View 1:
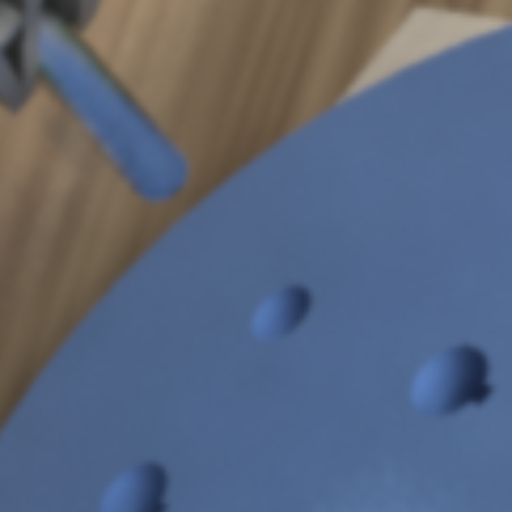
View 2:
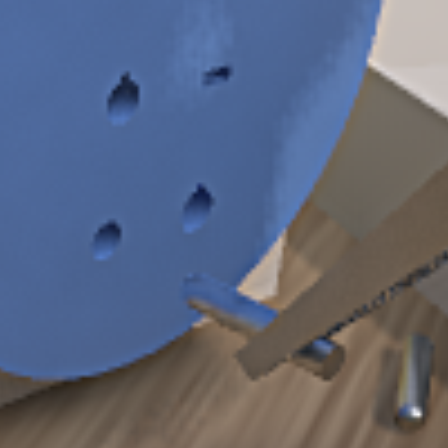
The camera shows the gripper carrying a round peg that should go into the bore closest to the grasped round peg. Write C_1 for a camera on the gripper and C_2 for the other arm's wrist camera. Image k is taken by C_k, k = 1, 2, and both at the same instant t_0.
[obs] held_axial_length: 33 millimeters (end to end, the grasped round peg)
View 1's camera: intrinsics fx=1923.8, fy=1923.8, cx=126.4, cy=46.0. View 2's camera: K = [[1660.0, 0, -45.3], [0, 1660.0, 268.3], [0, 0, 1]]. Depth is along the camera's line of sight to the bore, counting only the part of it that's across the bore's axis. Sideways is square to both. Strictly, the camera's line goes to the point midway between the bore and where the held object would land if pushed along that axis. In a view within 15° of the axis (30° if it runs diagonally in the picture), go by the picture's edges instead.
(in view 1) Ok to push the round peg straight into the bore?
Yes. It's lined up and straight, so guide it straight in.

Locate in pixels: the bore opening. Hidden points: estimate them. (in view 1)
(281, 313)

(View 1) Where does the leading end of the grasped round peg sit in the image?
(173, 189)

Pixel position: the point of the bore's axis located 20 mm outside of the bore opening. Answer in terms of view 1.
(173, 191)

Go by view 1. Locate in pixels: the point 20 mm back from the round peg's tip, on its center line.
(56, 55)

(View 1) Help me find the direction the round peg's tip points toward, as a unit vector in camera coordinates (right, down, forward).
[0.59, 0.68, 0.44]

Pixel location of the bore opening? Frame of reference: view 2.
(106, 240)

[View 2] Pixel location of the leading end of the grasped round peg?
(185, 283)

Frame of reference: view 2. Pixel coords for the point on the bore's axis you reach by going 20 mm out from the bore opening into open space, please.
(185, 283)

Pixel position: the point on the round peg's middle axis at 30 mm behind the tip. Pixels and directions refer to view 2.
(318, 355)

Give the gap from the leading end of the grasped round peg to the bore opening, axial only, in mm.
20.1 mm

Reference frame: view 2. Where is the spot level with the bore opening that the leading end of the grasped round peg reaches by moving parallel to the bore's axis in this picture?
(105, 241)

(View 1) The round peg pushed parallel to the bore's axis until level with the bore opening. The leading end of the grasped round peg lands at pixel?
(282, 312)
